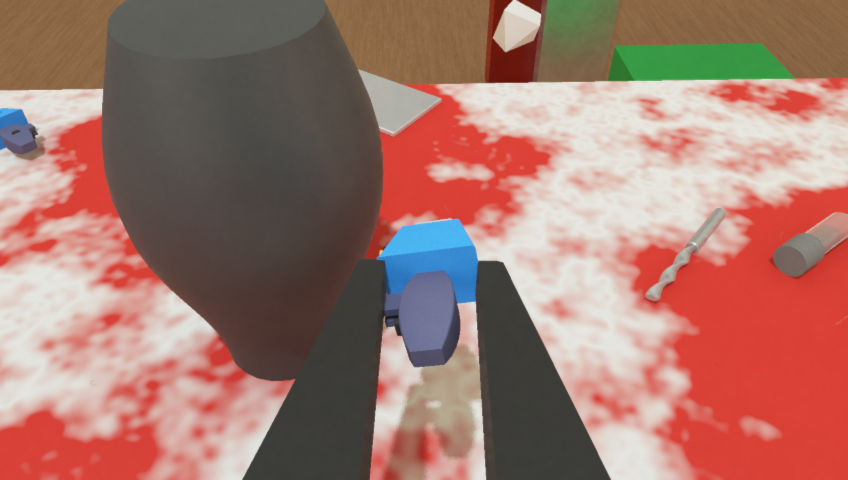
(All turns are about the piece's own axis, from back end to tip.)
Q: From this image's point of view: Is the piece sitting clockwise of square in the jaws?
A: No
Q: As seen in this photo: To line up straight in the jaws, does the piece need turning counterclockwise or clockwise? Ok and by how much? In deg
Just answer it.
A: 11.4° clockwise
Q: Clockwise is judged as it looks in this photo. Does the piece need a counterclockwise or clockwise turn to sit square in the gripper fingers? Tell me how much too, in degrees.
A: 11.4° clockwise
